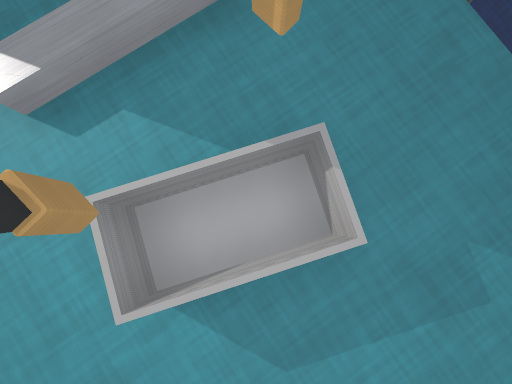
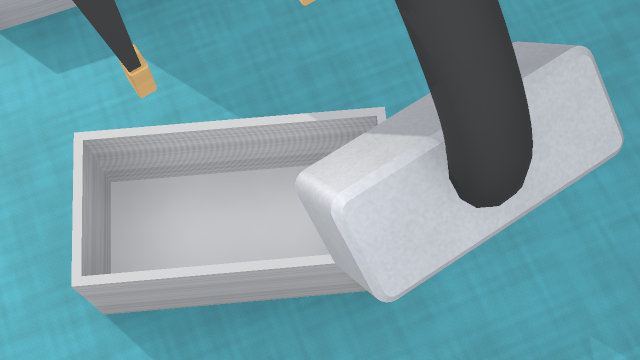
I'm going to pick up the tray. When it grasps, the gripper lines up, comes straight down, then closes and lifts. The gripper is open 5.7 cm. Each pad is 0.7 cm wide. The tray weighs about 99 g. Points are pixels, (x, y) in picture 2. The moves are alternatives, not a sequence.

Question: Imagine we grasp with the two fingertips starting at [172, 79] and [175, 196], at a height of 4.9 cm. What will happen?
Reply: It's held firmly, and lifts cleanly.

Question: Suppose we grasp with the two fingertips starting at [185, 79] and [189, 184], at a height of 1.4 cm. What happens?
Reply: It's held firmly, and lifts cleanly.

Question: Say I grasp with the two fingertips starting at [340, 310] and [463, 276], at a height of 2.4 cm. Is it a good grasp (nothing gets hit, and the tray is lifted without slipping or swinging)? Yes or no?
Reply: No

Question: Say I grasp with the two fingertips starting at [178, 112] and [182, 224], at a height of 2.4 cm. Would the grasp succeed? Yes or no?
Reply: Yes

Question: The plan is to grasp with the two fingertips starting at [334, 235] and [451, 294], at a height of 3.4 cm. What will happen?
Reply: It's held firmly, and lifts cleanly.

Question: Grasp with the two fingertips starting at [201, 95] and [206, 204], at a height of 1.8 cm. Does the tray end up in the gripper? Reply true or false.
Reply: true

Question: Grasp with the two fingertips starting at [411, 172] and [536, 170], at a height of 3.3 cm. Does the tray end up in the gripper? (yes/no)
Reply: no

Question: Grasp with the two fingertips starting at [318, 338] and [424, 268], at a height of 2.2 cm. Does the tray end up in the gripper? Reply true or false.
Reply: false

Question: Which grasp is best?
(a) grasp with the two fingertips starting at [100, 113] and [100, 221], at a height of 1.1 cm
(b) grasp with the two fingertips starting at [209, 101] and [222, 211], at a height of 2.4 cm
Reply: (b)
